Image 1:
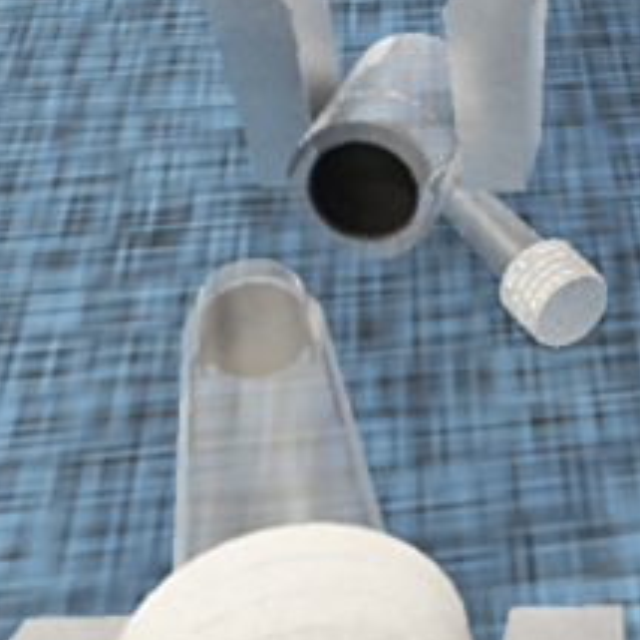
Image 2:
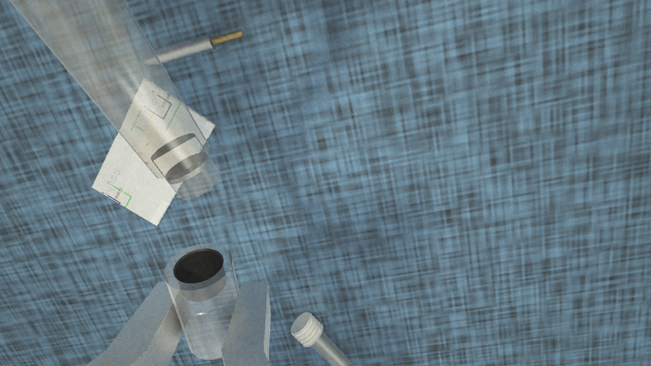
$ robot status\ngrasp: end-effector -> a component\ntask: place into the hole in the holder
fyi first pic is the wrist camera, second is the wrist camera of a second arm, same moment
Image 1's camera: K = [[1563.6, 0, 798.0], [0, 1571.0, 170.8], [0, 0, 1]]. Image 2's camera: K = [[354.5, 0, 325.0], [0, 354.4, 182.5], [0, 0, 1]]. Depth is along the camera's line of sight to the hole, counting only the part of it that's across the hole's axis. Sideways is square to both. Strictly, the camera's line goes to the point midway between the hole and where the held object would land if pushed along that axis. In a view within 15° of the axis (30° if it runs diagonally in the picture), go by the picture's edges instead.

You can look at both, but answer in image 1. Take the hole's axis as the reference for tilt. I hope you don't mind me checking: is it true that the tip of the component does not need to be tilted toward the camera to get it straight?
No
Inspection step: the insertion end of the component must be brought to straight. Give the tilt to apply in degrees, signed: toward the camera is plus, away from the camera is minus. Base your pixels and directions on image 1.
13°
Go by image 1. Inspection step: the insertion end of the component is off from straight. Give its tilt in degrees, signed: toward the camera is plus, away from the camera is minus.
-13°
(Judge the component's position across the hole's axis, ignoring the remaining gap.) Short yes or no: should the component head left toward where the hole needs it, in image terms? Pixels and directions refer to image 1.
No
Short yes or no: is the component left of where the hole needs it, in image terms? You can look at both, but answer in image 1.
Yes
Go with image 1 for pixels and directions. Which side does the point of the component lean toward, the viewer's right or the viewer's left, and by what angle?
The viewer's left, 17°
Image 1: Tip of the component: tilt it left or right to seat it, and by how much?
Right by 17°
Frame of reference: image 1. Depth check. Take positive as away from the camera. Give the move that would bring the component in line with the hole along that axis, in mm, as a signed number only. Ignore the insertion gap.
-2.8
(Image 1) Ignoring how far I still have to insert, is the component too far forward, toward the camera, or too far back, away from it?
It's too far back.
